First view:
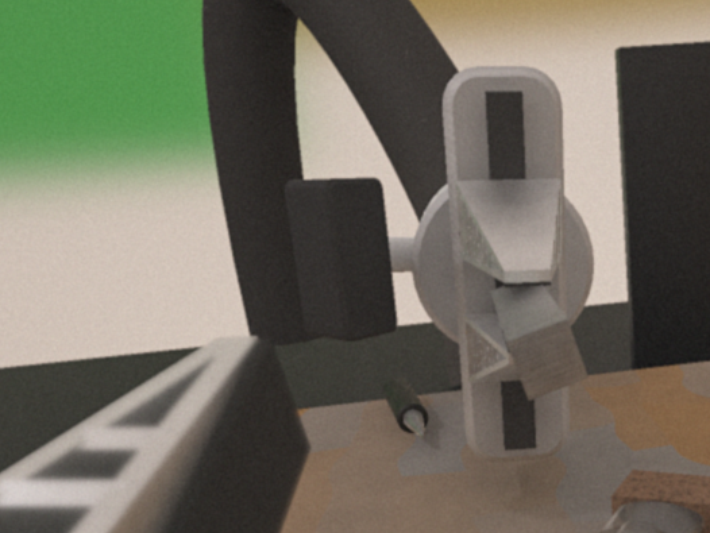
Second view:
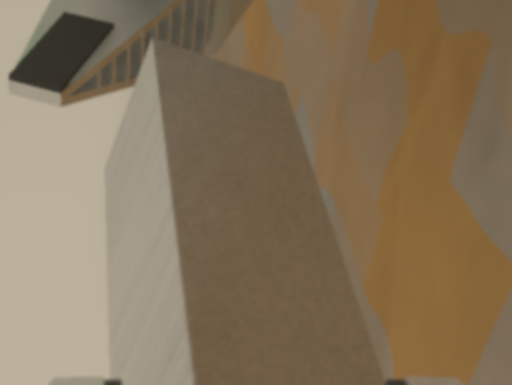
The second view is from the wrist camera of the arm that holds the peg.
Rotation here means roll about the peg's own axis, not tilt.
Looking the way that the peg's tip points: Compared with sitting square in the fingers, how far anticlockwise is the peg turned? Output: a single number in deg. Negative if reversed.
-18
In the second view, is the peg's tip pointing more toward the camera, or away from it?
away
